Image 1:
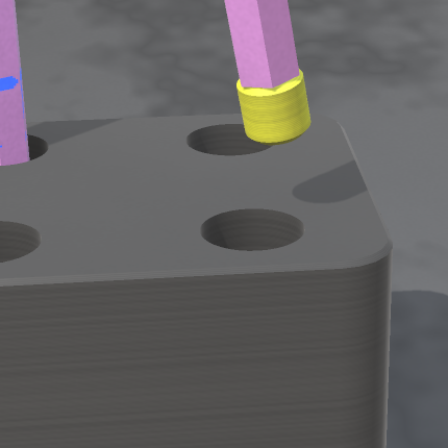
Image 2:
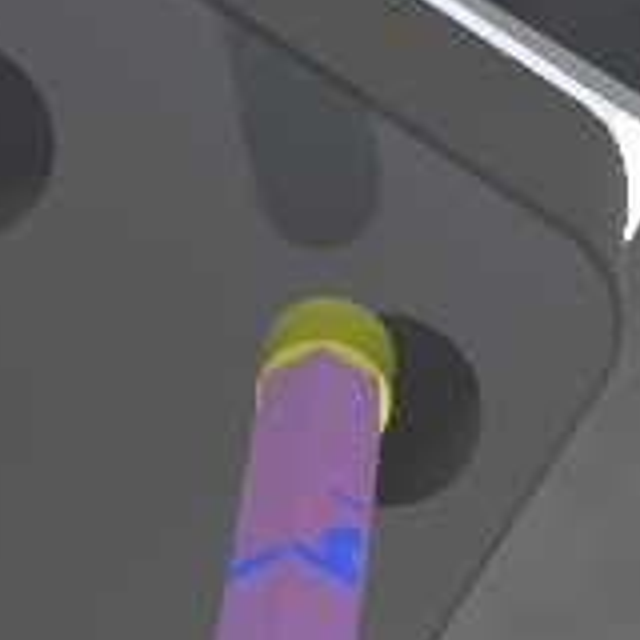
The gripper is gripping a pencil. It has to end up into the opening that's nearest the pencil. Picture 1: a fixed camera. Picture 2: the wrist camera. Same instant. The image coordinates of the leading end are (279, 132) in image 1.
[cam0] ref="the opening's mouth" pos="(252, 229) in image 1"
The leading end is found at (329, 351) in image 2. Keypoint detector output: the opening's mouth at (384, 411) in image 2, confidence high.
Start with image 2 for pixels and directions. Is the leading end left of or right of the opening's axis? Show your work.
Leading end at (329, 351), opening at (384, 411)
Gap along the axis ≈ 12.2 mm
Pushed straight in, it lands at (342, 314)
Its miss has a component of 38.5 px left
Scale that way ≈ 12.99 px/mm
Offset = 38.5 / 12.99 = 3.0 mm
So: left
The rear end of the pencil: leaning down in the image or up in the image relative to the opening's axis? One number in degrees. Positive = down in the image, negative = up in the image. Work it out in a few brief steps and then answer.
Leading end at (329, 351)
30 mm back along its center line: (302, 545)
If it were straight, that would be at (291, 456)
The difference has a component of 91.1 px down in the image
At about 14.75 px/mm, that's 91.1 / 14.75 = 6.2 mm
Its rear end leans asin(6.2 / 30) = 12° that way, so its leading end points up in the image
So: +12
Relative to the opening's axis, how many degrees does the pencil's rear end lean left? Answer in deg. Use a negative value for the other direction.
-1
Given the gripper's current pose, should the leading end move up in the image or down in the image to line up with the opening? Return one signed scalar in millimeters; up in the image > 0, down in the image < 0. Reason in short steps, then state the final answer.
Leading end at (329, 351), opening at (384, 411)
Gap along the axis ≈ 12.2 mm
Pushed straight in, it lands at (342, 314)
Its miss has a component of 96.6 px up in the image
Scale that way ≈ 12.86 px/mm
Offset = 96.6 / 12.86 = 7.5 mm
So: -7.5
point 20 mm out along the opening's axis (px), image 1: (250, 95)
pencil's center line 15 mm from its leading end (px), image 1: (262, 36)
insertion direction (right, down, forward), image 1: [0.00, 0.87, 0.49]
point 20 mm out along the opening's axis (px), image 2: (365, 479)
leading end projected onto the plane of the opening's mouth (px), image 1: (279, 210)
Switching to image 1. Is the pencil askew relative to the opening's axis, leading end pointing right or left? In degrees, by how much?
right, 9 degrees
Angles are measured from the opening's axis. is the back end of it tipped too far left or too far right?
left
